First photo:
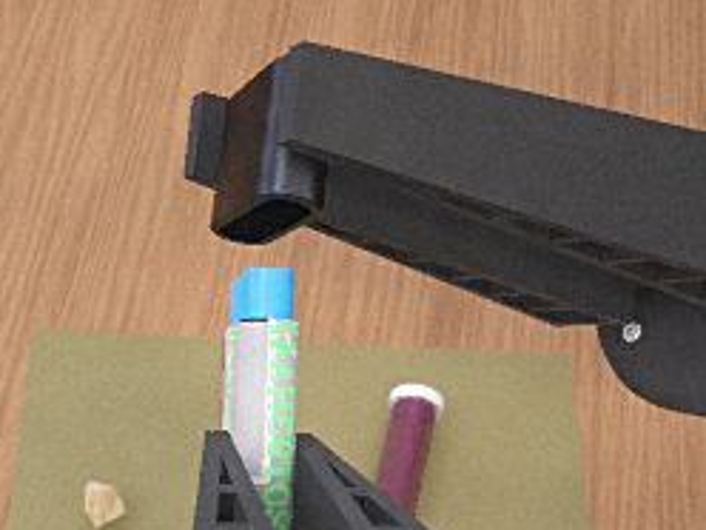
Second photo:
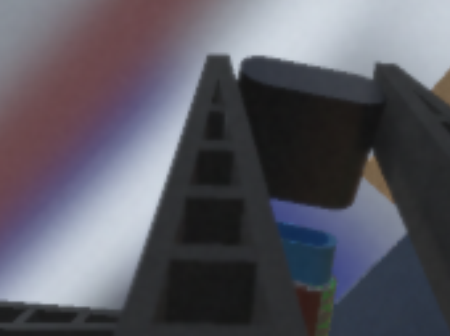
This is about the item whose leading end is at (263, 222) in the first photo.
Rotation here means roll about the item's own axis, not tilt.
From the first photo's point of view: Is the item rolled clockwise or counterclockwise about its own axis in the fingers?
Counterclockwise

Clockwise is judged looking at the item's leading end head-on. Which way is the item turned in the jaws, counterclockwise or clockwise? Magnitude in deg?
Counterclockwise, 5°

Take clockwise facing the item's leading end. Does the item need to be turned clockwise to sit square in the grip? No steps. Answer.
Yes

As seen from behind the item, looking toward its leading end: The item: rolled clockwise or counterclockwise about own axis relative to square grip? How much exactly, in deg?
Clockwise, 5°
